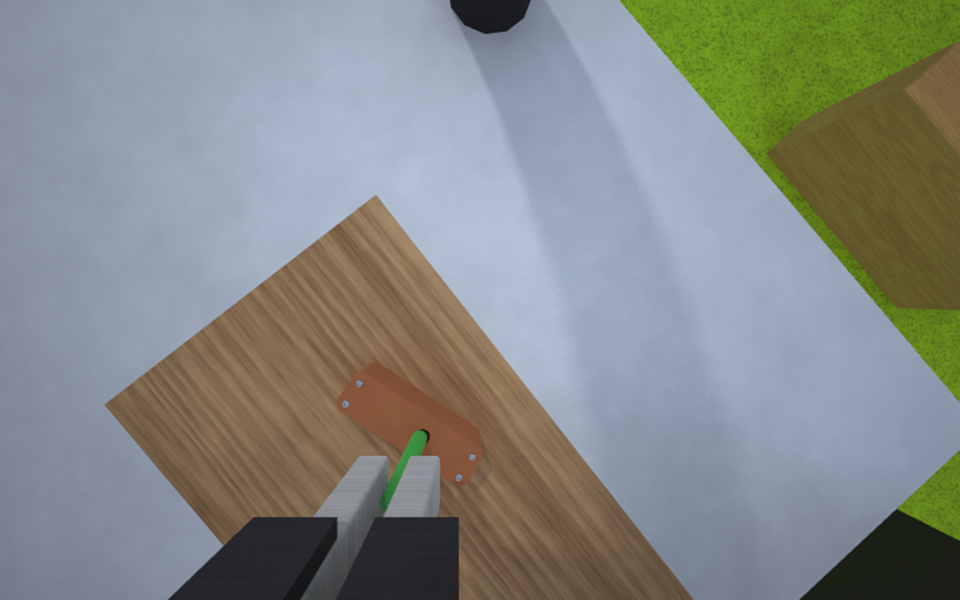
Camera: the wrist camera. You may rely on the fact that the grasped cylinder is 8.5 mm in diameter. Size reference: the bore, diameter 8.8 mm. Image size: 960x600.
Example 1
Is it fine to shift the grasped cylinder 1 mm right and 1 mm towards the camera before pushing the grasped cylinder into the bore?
No. Tilt the grasped cylinder's tail end 2° right, pivoting on its leading end. Then make that move, and push it straight in.

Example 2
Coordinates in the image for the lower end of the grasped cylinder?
(419, 437)

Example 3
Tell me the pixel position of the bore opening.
(422, 436)

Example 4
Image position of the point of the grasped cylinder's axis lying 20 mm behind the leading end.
(412, 453)

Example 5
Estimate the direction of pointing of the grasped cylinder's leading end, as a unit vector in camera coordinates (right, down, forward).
[0.00, 0.00, 1.00]

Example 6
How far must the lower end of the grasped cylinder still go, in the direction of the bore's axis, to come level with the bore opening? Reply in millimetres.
1 mm

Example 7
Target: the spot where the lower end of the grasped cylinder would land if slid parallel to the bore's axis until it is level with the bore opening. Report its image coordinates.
(419, 437)
